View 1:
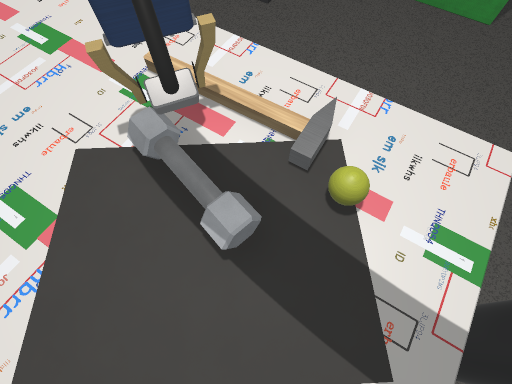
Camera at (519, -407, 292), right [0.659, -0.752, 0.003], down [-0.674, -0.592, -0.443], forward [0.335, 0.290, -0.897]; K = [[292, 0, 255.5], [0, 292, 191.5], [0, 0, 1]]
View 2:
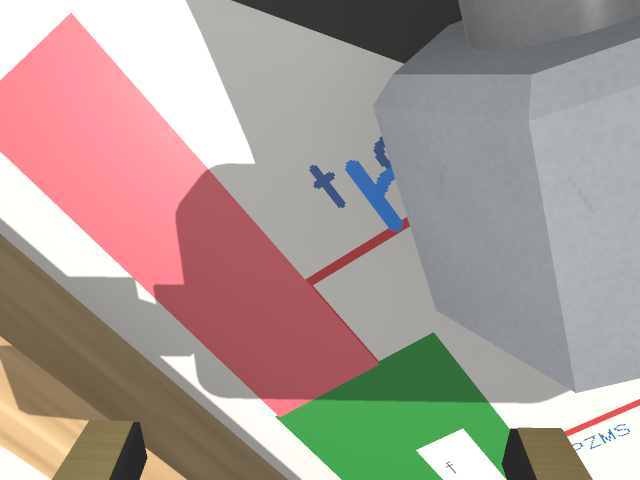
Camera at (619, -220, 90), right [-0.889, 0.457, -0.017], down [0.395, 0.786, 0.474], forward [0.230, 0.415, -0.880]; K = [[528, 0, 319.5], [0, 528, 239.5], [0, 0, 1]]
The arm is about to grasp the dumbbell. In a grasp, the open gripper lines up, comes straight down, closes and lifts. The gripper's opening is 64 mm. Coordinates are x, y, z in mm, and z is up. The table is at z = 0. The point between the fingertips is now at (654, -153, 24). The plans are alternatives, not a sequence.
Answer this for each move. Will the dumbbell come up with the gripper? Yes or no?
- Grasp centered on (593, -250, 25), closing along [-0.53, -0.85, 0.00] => No
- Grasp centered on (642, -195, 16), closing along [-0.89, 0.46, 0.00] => No
